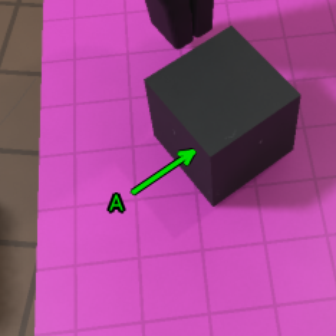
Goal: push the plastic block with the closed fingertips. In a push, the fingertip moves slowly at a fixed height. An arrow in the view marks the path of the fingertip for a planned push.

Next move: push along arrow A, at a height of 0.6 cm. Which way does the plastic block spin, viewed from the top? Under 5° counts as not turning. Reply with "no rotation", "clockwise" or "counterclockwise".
no rotation
